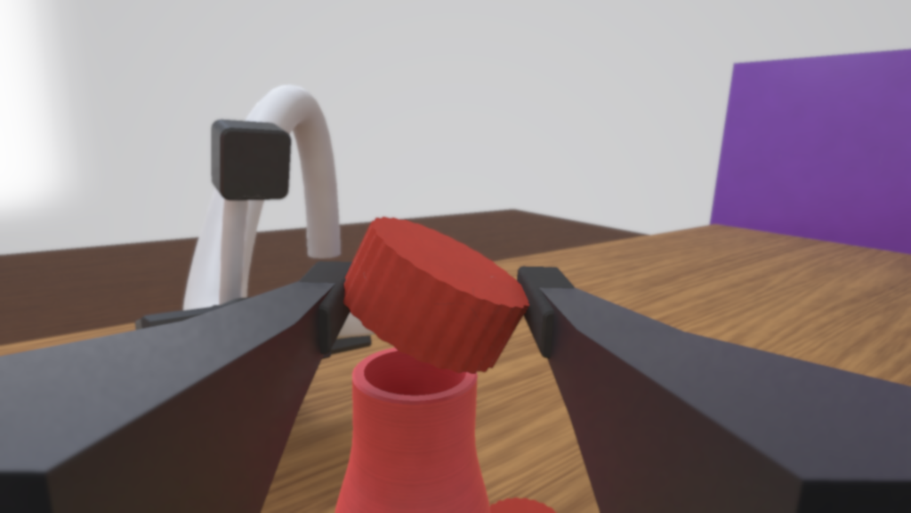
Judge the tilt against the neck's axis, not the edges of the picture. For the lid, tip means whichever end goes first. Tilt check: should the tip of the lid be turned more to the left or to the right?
right
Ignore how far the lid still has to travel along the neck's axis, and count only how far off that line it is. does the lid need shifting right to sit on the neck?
no
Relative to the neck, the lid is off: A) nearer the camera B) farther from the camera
A
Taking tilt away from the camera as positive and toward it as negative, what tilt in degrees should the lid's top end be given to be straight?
+3°
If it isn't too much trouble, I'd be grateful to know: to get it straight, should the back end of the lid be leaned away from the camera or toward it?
Away
